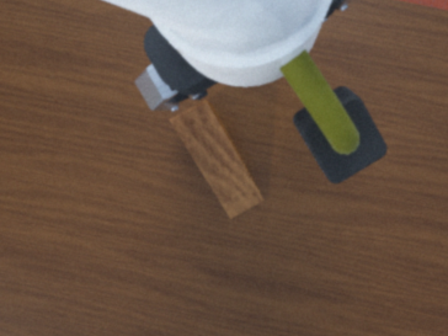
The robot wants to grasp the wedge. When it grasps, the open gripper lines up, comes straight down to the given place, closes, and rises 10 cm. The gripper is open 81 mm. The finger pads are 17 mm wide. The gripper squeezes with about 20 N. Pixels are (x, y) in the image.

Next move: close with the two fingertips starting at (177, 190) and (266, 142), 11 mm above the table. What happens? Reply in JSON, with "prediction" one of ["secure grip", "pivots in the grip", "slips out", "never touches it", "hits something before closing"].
{"prediction": "secure grip"}
